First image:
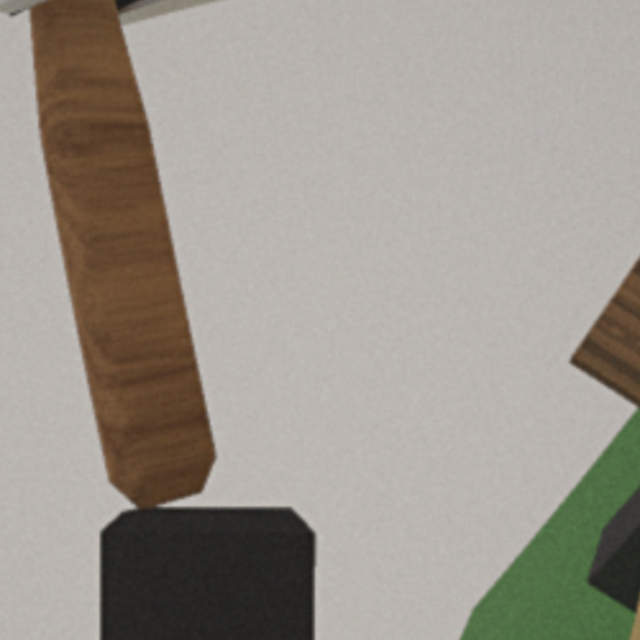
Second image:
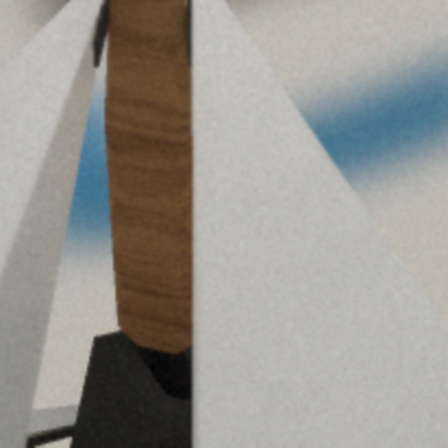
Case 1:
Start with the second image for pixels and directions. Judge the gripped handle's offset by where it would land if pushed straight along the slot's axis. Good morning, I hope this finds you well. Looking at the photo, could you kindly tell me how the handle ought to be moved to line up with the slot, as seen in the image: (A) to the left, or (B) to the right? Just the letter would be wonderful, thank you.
B

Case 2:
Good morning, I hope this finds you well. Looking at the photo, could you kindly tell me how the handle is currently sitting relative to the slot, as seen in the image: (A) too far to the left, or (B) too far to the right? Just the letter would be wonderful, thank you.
A

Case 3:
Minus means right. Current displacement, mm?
2.7 mm

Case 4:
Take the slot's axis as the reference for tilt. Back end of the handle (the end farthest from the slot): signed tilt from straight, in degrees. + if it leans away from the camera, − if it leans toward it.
5°

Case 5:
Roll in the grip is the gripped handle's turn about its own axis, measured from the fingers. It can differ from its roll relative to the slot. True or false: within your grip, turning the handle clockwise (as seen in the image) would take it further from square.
True

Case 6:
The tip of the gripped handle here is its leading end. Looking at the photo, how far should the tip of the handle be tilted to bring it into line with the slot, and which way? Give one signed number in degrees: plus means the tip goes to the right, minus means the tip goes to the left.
-12°

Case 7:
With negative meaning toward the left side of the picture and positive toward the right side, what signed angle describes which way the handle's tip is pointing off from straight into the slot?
+12°

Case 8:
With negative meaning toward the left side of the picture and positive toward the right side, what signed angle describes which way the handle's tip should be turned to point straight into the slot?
-12°

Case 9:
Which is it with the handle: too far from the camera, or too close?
Too far from the camera, 3.8 mm.

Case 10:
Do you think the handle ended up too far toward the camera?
No

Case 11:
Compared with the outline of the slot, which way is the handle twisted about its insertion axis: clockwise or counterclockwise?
It's twisted counterclockwise.

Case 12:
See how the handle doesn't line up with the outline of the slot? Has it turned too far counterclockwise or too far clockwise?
counterclockwise

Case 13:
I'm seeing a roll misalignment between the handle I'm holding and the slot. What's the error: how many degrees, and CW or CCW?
40° CCW
